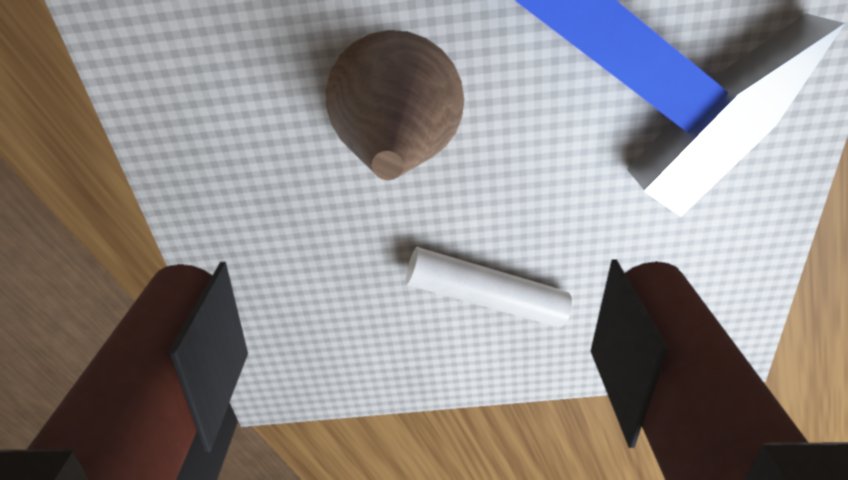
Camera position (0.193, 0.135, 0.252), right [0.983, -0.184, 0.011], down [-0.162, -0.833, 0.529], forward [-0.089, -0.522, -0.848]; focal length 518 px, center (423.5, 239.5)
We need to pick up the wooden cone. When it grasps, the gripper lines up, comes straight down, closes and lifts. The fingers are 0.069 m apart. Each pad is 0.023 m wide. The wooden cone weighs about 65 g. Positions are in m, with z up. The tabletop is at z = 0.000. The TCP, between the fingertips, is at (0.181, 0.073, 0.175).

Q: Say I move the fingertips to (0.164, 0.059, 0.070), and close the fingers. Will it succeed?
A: Yes.

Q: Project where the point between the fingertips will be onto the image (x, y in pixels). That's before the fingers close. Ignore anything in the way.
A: (381, 165)
